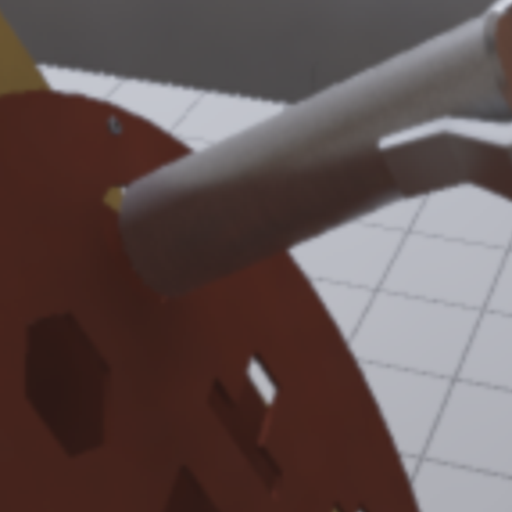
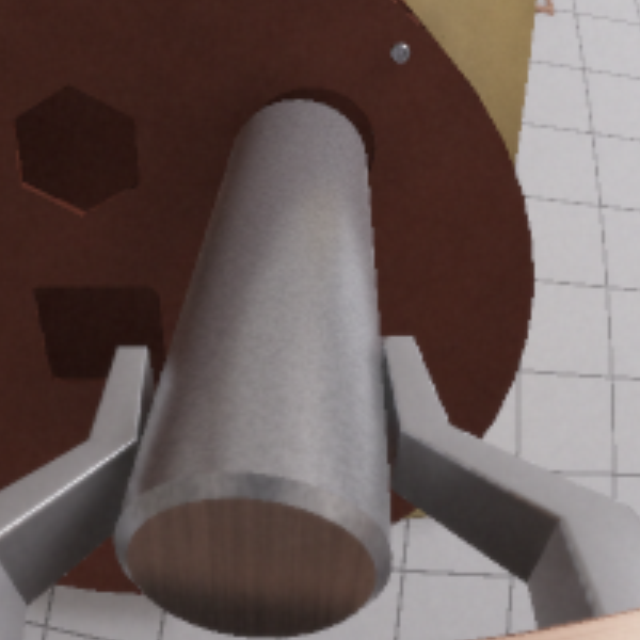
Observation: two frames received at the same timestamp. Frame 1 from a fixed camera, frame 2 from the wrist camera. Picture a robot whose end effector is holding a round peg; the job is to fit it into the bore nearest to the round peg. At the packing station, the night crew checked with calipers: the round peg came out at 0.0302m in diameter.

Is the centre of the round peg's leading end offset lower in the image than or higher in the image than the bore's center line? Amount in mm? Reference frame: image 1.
lower, 1 mm
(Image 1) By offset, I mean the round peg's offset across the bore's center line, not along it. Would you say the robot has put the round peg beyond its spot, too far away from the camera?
No
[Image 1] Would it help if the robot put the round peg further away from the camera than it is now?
Yes
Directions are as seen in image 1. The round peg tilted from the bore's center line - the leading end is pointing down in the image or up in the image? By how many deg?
up, 1 deg
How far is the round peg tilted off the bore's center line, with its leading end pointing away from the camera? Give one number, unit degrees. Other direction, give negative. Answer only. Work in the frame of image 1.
7
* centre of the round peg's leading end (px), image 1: (155, 239)
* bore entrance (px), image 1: (140, 241)
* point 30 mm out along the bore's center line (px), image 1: (239, 194)
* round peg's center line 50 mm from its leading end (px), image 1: (315, 166)
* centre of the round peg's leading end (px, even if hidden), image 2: (299, 160)
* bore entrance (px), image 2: (309, 149)
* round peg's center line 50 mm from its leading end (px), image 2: (285, 281)
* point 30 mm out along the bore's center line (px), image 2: (321, 213)
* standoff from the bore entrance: 5 mm
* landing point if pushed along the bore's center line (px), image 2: (297, 150)
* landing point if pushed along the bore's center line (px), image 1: (137, 248)
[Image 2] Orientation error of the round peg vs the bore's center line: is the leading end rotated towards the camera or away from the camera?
away
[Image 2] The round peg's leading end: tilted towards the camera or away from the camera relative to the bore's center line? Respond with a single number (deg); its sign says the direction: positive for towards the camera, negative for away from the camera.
-3
